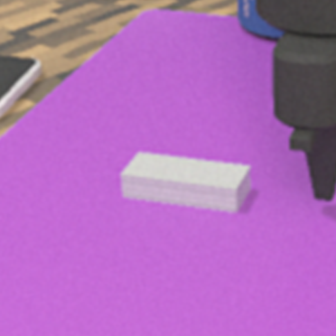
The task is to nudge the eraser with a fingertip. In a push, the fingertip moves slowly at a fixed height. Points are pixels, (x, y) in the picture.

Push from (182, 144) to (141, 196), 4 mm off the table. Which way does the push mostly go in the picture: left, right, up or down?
down

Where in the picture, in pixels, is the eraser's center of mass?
(186, 181)

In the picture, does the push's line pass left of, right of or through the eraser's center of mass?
Left of it

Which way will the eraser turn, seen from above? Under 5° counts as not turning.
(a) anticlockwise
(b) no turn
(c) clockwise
a
